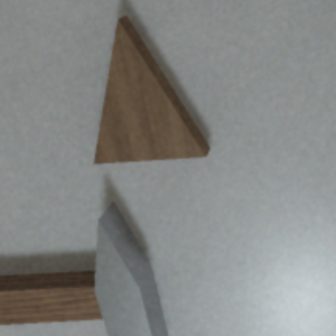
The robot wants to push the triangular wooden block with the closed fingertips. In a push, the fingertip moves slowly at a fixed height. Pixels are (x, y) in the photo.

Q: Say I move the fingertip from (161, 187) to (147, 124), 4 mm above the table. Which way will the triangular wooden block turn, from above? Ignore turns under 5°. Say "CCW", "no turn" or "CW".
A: no turn
